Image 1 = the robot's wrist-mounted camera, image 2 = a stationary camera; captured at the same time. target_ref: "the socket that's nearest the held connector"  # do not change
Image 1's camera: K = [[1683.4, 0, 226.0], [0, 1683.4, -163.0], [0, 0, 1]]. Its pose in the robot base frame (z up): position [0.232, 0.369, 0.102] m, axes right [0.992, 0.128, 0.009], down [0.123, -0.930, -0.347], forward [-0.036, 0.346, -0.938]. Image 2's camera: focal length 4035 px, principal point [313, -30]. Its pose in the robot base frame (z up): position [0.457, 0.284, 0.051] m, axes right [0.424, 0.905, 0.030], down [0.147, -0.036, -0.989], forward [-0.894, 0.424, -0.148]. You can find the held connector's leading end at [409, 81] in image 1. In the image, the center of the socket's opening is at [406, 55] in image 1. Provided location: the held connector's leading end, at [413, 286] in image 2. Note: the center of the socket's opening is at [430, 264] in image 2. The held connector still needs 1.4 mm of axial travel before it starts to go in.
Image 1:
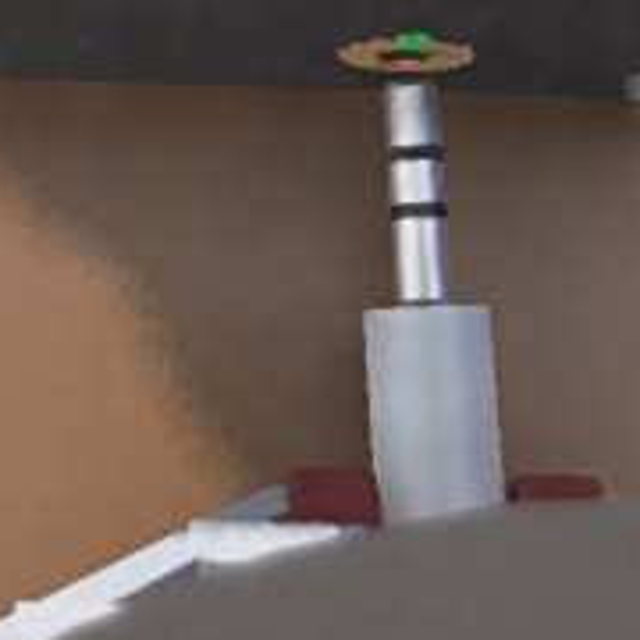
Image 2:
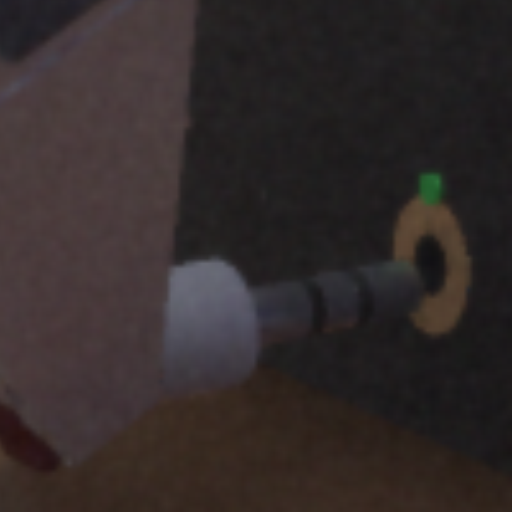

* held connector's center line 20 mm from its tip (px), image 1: [433, 411]
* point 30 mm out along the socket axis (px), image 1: [409, 567]
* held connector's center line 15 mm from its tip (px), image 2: [208, 326]
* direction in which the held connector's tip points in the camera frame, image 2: [0.82, -0.11, 0.56]
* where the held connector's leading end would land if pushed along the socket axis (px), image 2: [432, 283]
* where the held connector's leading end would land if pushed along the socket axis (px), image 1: [409, 60]
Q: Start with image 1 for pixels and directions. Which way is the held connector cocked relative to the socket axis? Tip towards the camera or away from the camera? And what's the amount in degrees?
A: towards, 4°
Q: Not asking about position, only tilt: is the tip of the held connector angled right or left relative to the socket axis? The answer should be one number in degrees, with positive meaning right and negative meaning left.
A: -4
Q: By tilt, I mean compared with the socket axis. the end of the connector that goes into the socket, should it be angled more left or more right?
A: right
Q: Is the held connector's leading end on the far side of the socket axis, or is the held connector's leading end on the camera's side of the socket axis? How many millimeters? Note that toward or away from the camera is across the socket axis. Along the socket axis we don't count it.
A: far side, 1 mm
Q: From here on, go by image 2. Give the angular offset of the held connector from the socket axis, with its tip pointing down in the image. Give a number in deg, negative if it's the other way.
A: -4
